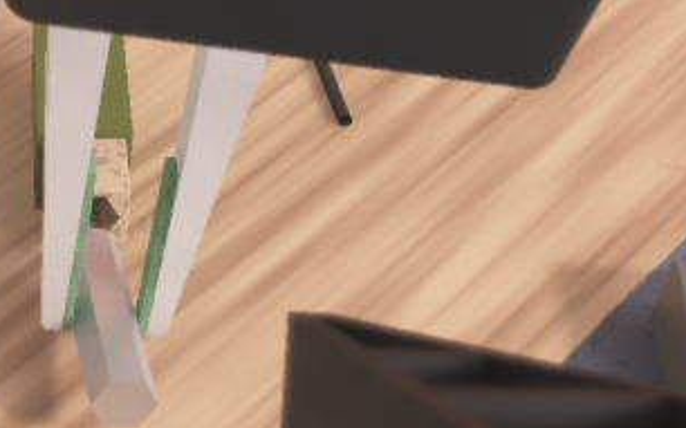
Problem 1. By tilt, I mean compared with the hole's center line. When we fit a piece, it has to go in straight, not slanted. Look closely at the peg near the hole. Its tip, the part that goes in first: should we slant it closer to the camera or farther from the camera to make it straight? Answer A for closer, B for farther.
A

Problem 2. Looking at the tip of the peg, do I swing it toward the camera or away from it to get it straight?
Toward

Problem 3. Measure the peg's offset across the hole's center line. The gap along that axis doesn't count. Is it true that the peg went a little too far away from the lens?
No

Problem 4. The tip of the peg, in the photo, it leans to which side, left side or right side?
left

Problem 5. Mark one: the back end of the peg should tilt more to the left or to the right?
left

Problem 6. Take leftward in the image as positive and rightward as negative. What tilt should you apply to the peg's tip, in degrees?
-6°
